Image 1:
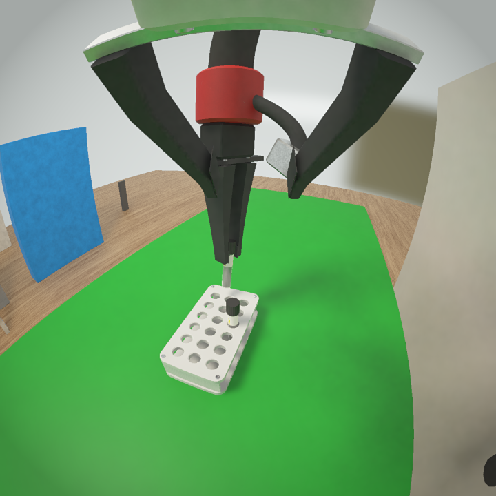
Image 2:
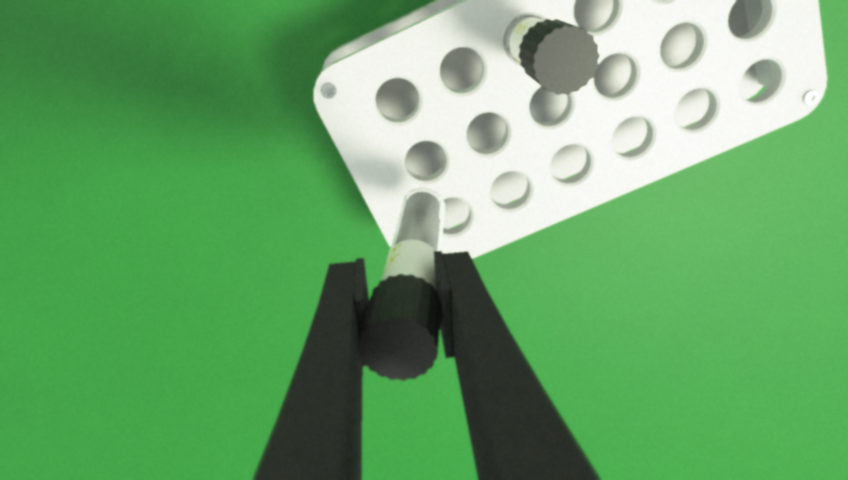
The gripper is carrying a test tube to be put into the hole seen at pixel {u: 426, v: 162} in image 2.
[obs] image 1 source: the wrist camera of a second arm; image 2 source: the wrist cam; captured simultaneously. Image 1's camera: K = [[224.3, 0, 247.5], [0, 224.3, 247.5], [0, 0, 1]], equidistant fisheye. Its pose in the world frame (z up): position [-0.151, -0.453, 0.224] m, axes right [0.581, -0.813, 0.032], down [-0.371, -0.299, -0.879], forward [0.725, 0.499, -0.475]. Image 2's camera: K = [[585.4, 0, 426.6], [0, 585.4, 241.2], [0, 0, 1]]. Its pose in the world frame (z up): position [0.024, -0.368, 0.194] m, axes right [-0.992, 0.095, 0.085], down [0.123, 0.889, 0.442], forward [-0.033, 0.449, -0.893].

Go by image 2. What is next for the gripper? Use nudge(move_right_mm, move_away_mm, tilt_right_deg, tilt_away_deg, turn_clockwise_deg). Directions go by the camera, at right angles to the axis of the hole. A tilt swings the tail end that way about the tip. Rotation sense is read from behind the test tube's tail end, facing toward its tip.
nudge(3.5, -6.5, 9, -1, 0)

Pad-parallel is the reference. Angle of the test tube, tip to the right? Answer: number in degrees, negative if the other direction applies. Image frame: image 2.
9
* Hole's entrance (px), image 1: (229,298)
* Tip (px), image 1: (226,286)
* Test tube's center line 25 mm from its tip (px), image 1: (227,268)
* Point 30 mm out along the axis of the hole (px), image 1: (228,280)
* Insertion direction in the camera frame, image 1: [-0.03, 0.88, 0.48]
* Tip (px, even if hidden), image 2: (423,205)
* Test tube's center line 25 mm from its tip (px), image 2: (415,251)
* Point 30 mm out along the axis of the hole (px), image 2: (436,201)
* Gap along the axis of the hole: 0.016 m
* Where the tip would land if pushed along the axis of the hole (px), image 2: (419,185)
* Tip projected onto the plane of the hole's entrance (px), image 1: (226,295)
